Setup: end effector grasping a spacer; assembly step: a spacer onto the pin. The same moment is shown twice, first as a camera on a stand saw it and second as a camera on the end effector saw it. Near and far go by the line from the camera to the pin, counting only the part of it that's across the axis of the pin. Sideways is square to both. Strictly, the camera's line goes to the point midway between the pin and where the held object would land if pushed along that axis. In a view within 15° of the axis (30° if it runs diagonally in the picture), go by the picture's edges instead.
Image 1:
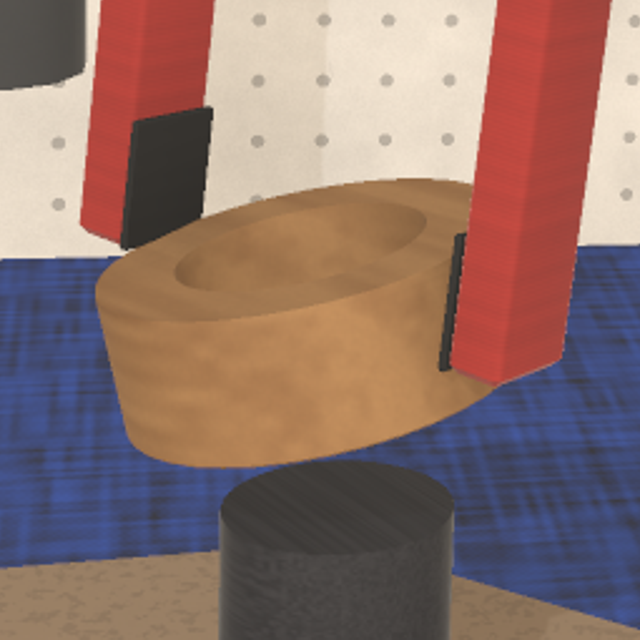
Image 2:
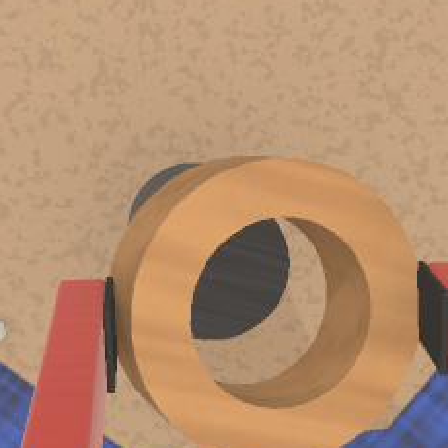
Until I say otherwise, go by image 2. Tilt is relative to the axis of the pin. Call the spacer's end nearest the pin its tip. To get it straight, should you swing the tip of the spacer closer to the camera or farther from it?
closer
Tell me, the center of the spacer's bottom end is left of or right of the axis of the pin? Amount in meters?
right, 0.0019 m
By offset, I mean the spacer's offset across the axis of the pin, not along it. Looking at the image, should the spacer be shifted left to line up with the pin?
Yes
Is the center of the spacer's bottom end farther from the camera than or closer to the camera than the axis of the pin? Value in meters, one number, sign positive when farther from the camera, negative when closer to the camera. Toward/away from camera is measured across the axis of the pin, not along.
0.0028
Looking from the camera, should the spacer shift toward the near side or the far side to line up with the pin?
Near side
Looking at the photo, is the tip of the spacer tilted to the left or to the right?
To the left.
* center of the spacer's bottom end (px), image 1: (330, 383)
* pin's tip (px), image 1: (338, 505)
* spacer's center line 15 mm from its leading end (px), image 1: (304, 259)
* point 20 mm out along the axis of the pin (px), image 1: (342, 339)
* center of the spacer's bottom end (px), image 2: (245, 297)
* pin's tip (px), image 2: (215, 267)
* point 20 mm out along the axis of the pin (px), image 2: (232, 299)
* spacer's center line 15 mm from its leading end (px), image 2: (278, 311)
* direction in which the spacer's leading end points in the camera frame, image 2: [-0.31, -0.07, 0.95]
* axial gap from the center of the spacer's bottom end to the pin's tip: 0.0135 m
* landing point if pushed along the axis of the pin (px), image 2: (232, 275)
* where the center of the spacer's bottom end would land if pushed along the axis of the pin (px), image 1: (328, 494)
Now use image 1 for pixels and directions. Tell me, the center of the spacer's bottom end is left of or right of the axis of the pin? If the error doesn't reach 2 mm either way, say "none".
none
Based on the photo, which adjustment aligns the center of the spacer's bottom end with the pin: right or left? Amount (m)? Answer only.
right, 0.0012 m
